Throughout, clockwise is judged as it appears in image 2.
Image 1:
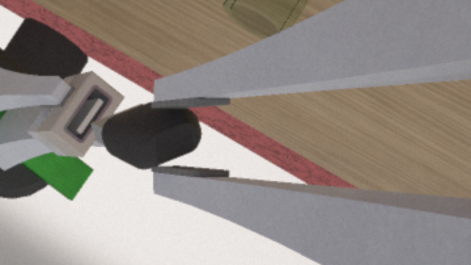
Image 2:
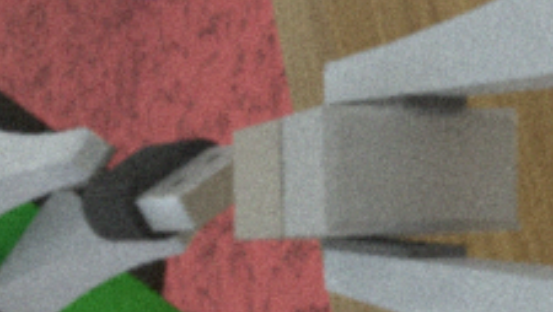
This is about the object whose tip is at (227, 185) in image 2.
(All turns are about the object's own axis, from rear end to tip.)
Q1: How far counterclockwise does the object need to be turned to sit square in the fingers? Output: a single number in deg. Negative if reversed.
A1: 21
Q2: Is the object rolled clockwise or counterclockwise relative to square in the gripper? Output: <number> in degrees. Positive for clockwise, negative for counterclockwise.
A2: 21
